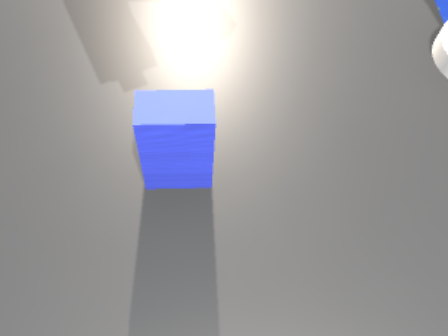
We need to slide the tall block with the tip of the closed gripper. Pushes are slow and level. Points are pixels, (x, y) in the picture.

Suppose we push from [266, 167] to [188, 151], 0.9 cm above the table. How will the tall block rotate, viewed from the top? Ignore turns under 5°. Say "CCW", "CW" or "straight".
CCW
